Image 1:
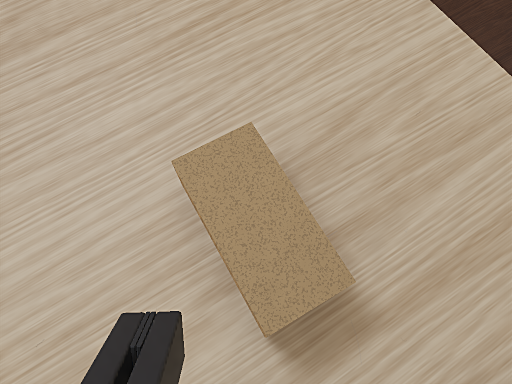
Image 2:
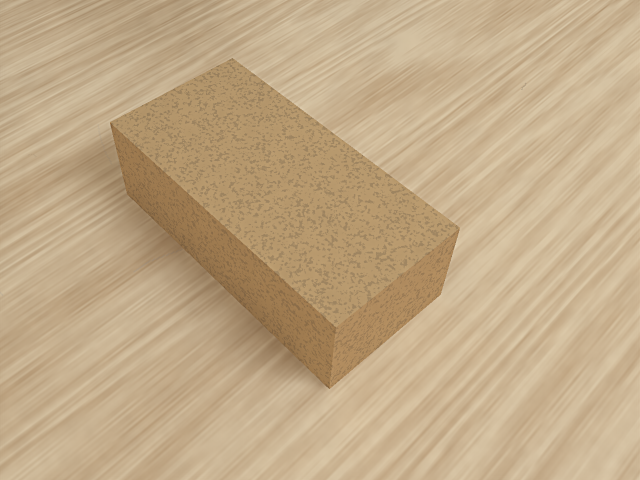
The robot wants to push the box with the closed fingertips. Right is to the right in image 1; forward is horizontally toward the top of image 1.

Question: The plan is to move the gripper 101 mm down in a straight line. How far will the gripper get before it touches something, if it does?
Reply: About 97 mm
